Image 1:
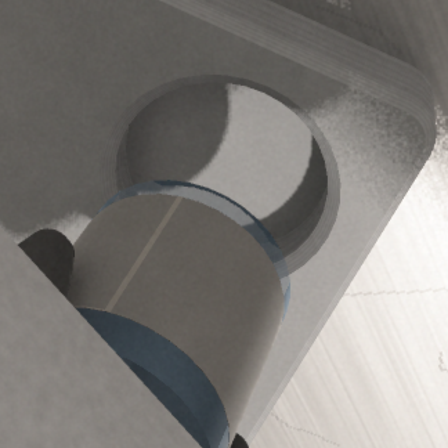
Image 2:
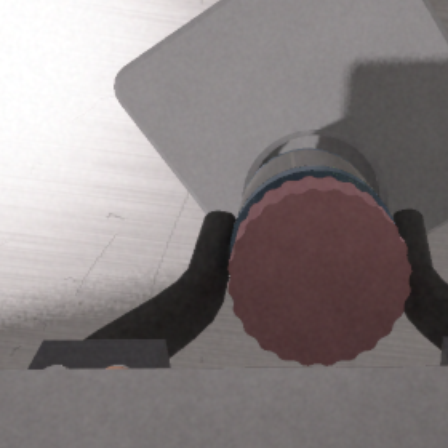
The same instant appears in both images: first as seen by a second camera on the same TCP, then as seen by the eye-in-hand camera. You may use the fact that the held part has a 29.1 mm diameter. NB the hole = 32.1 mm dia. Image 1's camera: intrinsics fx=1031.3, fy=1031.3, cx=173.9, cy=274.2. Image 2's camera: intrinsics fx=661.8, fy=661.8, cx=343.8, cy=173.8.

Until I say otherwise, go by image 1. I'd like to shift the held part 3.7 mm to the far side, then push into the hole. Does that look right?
No. That move goes the wrong way. Swing the held part's back end 8 degrees right and 6 degrees to the near side, pivoting on its leading end. Shift the held part 3.7 mm to the near side. Then guide it straight in.
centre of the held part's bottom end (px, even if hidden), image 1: (191, 264)
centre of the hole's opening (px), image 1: (217, 189)
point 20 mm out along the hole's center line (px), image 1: (196, 261)
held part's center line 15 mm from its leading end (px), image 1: (153, 331)
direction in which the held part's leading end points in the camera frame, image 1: [0.34, -0.57, 0.75]
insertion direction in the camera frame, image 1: [0.18, -0.54, 0.82]
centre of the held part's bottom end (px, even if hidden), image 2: (307, 212)
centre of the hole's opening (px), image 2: (315, 200)
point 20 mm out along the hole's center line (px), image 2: (317, 232)
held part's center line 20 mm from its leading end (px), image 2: (311, 233)
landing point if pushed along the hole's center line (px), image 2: (307, 188)
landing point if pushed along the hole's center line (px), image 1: (208, 208)
